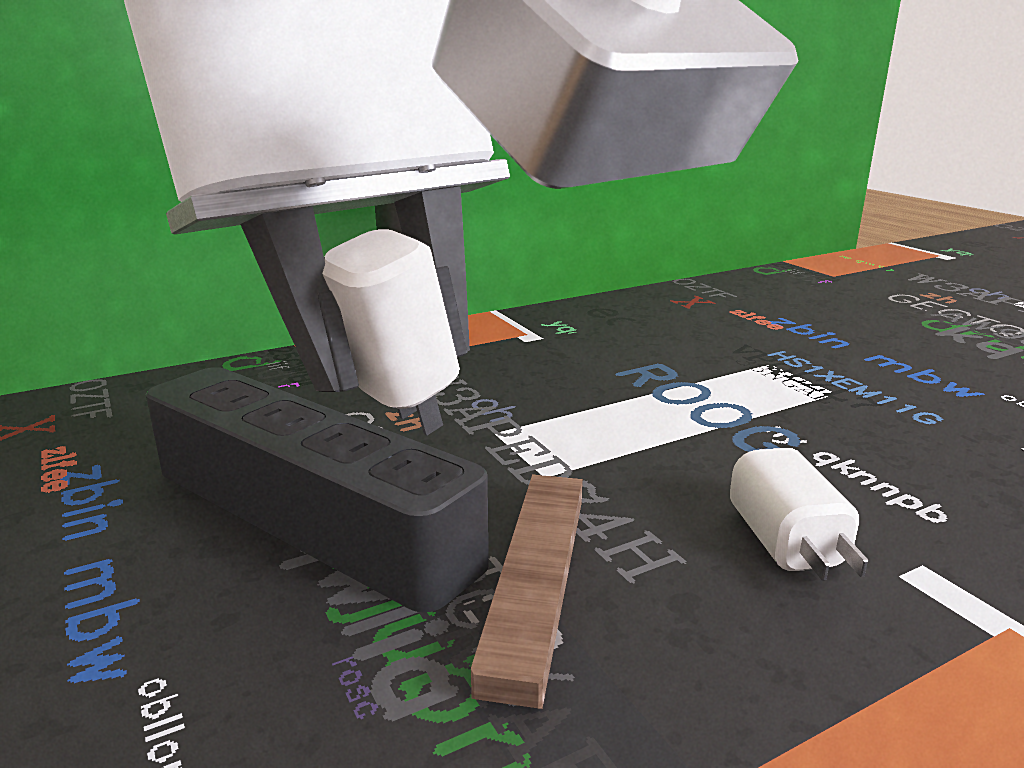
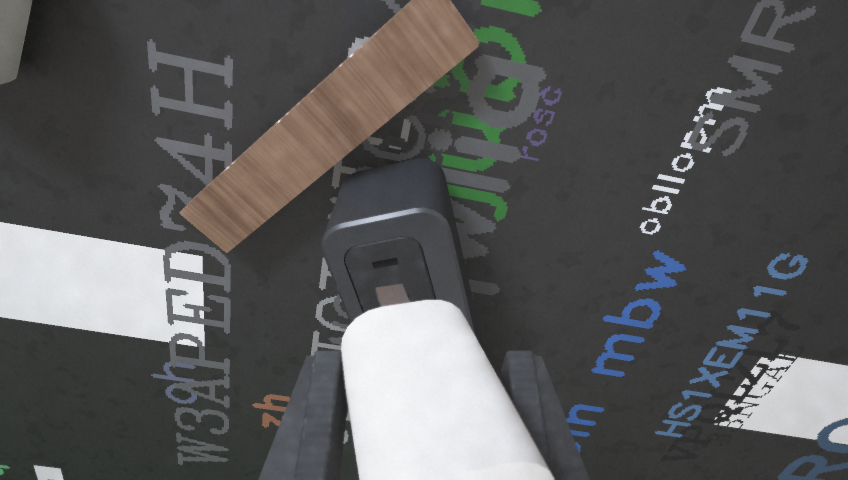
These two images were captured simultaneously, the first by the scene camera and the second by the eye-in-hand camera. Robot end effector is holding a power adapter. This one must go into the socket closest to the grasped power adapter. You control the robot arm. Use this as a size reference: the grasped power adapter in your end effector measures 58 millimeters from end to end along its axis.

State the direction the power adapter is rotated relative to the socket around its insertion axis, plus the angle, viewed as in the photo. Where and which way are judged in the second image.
clockwise, 13.0°
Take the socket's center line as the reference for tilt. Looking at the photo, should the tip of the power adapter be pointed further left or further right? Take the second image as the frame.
It should be pointed further right.
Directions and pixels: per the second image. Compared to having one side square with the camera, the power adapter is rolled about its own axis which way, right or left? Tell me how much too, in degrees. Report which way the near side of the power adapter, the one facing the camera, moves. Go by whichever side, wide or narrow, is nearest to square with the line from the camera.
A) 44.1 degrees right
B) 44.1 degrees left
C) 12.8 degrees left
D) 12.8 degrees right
D
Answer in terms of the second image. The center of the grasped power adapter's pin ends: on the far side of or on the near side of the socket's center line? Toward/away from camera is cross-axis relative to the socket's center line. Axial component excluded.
near side
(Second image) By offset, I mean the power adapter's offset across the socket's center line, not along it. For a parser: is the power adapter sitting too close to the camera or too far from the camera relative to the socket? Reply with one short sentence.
It is too close to the camera.
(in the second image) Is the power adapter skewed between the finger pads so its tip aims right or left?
left
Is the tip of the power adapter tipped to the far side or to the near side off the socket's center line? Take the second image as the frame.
far side
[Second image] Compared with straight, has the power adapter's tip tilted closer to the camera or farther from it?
Farther from the camera.
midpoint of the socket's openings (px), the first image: (416, 470)
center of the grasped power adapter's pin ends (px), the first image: (421, 422)
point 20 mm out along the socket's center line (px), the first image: (413, 414)
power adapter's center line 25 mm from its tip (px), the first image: (401, 354)
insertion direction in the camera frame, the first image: [0.00, 0.92, 0.40]
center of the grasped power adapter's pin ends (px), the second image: (389, 309)
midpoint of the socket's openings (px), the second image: (391, 281)
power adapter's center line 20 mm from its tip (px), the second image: (408, 366)
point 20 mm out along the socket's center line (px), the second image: (386, 329)
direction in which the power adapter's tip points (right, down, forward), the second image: [-0.25, -0.45, 0.86]
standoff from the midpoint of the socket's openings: 20.1 mm
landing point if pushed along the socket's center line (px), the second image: (394, 263)
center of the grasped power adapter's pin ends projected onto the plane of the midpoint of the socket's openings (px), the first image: (424, 479)
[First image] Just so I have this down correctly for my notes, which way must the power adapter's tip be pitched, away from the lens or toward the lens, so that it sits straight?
Toward
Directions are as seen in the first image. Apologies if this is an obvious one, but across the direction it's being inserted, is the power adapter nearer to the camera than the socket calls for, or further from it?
nearer
